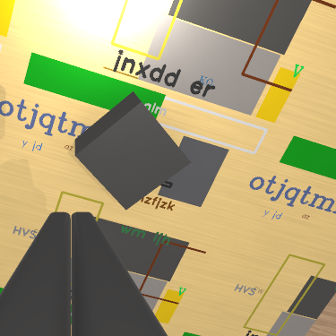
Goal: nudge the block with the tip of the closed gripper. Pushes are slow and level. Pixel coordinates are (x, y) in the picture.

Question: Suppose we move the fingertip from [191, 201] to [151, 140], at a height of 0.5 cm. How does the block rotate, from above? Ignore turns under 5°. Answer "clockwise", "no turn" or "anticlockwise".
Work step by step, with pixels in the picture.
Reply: In the picture, it goes mostly up.
The center of mass is at [129, 150]. Projected to the push's height, it's at [127, 144].
The push's line passes right of the center of mass.
Pushing up, right of the center of mass, turns it counterclockwise.
Answer: anticlockwise
